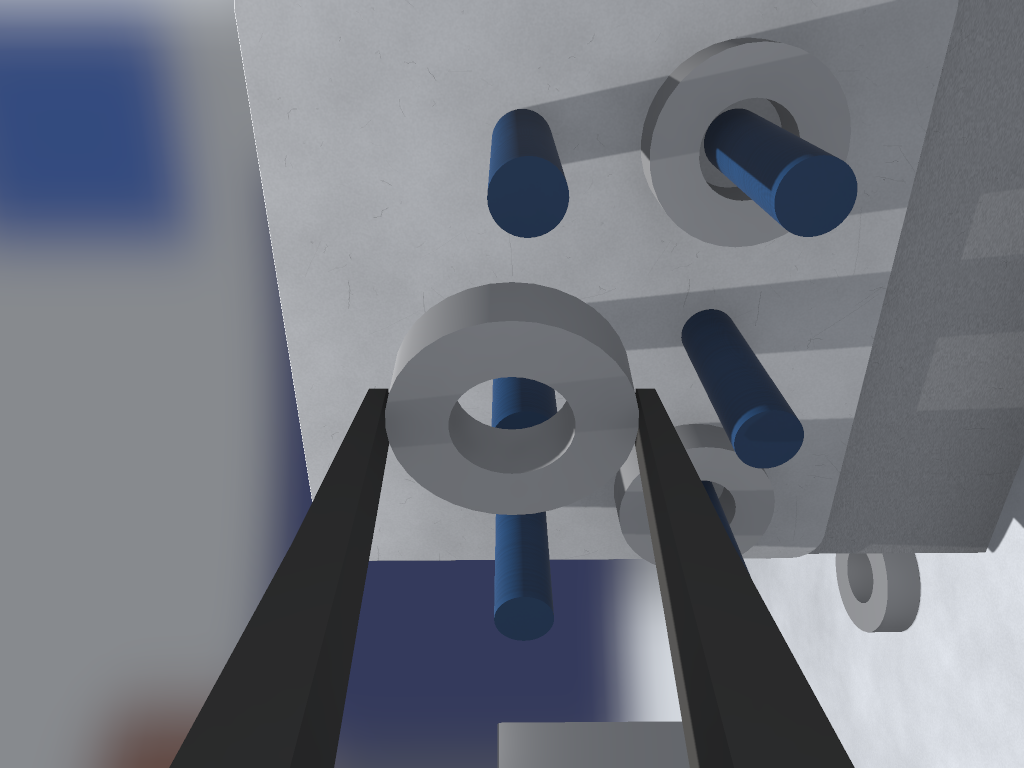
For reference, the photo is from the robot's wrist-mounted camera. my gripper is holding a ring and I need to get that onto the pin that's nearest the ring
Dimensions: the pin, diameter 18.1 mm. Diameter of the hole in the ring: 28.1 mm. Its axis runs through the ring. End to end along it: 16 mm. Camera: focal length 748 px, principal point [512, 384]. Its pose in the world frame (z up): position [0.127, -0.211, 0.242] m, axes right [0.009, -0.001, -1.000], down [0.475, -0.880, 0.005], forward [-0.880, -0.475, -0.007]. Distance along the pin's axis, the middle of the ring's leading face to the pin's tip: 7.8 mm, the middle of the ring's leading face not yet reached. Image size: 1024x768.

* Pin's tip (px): [525, 441]
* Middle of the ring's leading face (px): [511, 384]
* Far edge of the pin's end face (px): [526, 469]
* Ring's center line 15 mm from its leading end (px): [511, 425]
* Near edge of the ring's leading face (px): [507, 281]
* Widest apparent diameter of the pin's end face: 69 px
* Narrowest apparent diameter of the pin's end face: 58 px
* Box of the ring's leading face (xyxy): [394, 282, 629, 469]
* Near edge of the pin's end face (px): [524, 411]
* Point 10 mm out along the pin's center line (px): [526, 463]
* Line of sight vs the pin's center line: 33°
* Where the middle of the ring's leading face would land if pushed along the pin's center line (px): [511, 369]
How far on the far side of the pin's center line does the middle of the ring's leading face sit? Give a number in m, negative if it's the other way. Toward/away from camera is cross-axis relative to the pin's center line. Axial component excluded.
-0.0211
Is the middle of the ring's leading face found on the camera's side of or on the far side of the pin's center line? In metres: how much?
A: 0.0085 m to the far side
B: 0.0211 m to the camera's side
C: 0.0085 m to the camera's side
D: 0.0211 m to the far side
B
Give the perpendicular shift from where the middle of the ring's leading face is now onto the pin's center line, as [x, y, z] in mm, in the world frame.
[0.0, -21.0, -3.7]
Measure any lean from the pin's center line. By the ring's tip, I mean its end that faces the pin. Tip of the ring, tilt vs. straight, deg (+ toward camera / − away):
9°
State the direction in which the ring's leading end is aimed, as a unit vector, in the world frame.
[-0.99, 0.16, -0.01]
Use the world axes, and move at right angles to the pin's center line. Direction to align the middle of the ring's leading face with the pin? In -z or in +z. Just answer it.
-z
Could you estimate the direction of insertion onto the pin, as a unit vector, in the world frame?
[-1.00, 0.00, 0.00]
